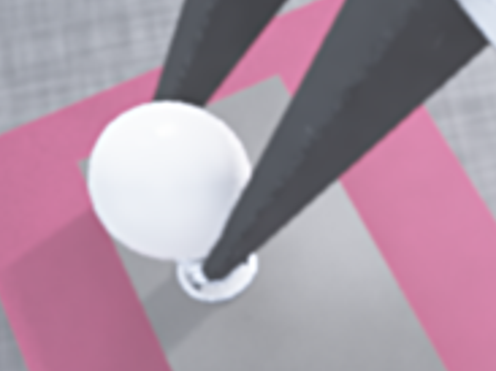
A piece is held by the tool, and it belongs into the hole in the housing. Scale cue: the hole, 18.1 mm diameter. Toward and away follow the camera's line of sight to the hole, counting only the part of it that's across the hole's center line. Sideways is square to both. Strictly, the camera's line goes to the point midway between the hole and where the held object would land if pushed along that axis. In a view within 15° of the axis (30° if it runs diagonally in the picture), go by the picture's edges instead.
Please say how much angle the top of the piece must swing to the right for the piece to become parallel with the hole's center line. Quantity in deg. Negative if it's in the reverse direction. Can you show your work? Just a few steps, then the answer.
Leading end at (214, 259)
50 mm back along its center line: (155, 153)
If it were straight, that would be at (155, 153)
The difference has a component of 0.4 px to the right
At about 4.62 px/mm, that's 0.4 / 4.62 = 0.1 mm
Its top leans asin(0.1 / 50) = 0° that way
So: 0
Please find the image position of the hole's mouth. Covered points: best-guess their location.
(216, 264)
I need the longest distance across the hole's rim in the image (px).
69 px
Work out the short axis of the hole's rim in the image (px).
58 px
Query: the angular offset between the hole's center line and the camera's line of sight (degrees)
32 degrees
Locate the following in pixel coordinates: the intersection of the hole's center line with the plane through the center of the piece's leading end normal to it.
(212, 258)
